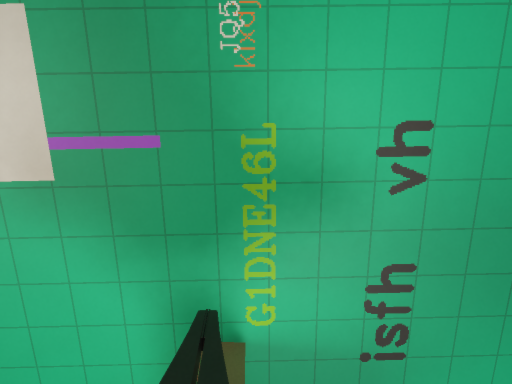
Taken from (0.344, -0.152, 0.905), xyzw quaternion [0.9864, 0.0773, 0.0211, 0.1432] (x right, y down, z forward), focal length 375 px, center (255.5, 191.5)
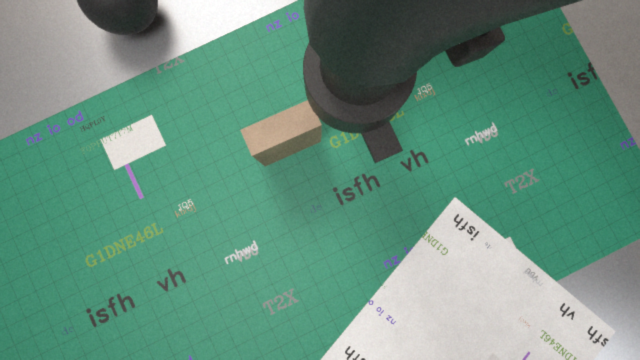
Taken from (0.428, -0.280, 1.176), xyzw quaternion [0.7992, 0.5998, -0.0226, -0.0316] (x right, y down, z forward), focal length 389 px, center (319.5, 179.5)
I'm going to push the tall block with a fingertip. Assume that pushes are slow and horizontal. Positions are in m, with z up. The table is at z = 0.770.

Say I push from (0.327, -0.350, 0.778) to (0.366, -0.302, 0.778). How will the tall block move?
It slides, and turns counterclockwise by about 30° (seen from above).
